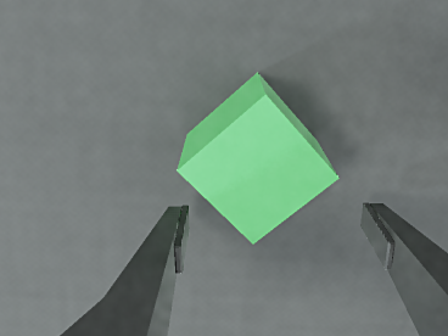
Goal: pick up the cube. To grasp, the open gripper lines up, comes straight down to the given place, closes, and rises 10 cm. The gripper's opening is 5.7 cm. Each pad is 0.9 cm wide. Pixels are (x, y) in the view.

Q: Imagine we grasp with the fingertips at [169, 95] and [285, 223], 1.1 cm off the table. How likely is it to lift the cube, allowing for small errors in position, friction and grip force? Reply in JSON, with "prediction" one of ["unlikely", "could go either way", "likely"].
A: {"prediction": "likely"}
